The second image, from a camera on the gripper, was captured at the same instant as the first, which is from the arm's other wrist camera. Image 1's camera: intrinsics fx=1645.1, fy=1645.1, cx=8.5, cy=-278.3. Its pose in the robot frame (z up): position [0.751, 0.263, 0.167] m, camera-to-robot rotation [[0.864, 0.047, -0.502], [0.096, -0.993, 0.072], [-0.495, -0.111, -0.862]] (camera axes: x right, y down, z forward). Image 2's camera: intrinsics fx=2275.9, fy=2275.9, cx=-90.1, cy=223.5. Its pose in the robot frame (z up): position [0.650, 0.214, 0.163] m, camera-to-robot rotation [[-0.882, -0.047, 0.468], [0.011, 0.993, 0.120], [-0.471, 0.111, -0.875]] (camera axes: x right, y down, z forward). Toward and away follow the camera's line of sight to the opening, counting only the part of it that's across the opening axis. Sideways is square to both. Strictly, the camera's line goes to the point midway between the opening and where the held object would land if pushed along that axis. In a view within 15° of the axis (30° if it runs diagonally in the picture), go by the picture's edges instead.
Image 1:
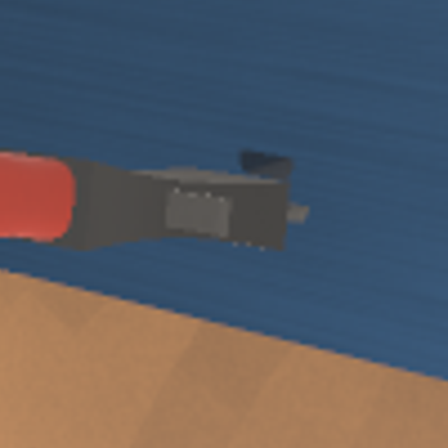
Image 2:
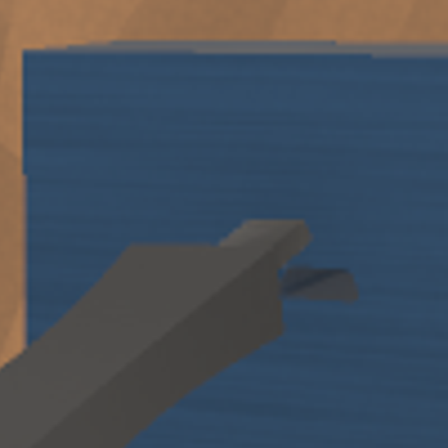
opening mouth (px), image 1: [265, 165]
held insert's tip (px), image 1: [284, 211]
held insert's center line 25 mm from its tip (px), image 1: [180, 205]
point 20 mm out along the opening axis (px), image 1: [177, 194]
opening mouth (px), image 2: [318, 283]
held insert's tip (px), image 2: [277, 229]
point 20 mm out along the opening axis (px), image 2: [211, 329]
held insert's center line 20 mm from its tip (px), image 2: [163, 323]
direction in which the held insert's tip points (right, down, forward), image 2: [0.47, -0.27, 0.84]
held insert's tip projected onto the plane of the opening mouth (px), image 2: [282, 228]
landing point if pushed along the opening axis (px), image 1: [288, 209]

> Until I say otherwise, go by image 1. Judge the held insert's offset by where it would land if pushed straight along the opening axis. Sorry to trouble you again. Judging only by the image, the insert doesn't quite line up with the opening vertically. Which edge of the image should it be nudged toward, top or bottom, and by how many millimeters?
Top, 4.3 mm

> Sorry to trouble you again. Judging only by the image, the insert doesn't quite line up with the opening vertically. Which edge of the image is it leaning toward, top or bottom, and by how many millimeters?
Bottom, 4.3 mm

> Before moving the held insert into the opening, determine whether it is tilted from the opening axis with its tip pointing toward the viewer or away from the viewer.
away

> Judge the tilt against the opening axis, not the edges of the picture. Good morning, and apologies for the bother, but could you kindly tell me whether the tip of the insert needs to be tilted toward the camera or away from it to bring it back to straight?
Toward

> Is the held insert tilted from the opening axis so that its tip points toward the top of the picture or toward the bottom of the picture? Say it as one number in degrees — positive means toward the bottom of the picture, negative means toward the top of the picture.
8

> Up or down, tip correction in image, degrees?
Up 8°

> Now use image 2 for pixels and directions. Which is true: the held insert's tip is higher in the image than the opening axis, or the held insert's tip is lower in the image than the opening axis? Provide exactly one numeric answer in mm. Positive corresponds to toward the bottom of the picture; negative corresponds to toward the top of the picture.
-4.3

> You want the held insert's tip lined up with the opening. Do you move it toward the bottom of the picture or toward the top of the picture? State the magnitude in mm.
4.3 mm down
